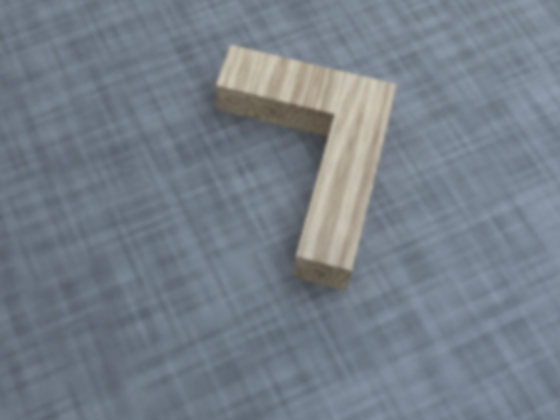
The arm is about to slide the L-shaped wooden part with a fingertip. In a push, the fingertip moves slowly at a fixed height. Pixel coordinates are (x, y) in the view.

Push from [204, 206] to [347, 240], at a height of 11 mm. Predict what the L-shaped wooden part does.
It slides, and turns counterclockwise by about 25° (seen from above).
